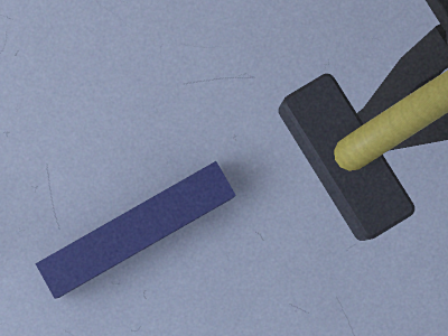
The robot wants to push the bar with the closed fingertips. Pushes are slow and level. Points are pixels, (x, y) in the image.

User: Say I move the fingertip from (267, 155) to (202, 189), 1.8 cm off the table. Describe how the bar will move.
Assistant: It slides along with almost no turn.
